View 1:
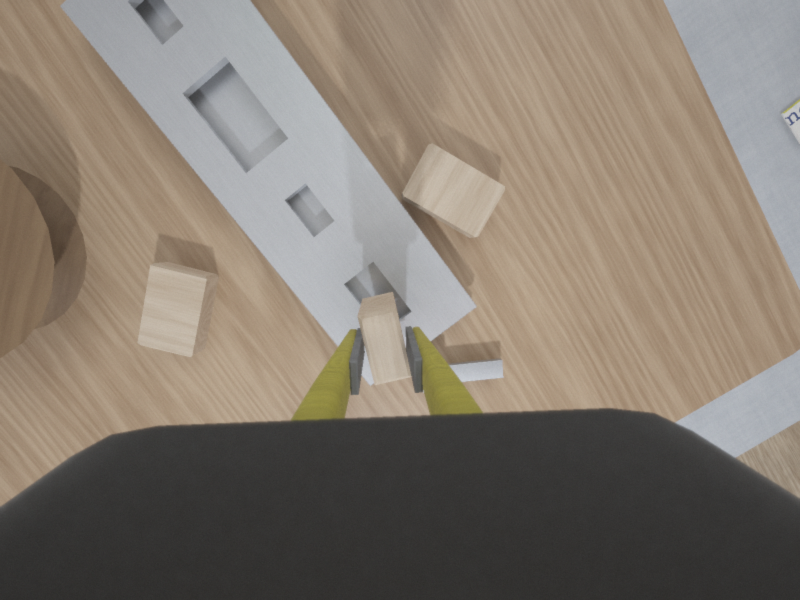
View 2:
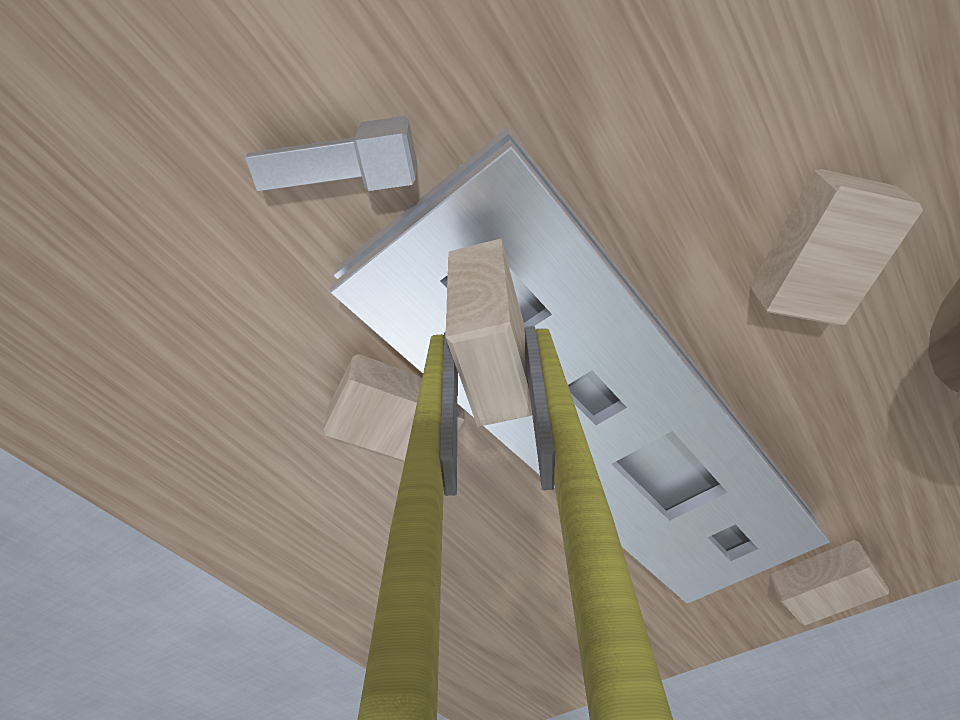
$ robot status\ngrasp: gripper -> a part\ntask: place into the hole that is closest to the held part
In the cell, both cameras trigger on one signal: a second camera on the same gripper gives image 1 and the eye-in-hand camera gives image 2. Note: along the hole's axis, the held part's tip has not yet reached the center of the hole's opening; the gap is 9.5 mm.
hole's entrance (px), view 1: (378,298)
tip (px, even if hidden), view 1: (384,322)
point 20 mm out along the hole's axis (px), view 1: (376,304)
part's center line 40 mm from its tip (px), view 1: (385,347)
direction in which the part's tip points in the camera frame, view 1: [-0.03, -0.18, 0.98]
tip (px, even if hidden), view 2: (487,286)
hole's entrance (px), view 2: (497,298)
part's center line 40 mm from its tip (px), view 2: (492,378)
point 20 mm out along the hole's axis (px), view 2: (501,339)
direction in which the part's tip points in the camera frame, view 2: [-0.02, -0.59, 0.80]
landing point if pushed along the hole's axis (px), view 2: (485,268)
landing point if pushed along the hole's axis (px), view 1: (384,318)
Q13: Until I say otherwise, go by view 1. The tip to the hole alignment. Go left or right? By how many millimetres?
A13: left, 3.0 mm
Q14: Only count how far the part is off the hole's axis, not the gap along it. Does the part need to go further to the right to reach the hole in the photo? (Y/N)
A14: N
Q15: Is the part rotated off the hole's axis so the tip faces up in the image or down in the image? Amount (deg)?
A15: up, 1 degree
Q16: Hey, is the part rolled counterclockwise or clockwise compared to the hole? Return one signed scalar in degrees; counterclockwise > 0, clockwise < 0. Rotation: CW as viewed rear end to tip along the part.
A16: -25
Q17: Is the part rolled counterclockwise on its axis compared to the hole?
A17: no
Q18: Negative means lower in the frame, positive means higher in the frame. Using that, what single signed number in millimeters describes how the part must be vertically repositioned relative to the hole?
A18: +10.0 mm
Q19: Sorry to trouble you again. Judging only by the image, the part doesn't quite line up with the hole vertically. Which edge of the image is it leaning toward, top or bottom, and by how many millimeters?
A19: Bottom, 10.0 mm
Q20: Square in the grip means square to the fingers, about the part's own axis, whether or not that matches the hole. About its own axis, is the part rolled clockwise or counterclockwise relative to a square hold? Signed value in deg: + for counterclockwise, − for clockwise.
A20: 11
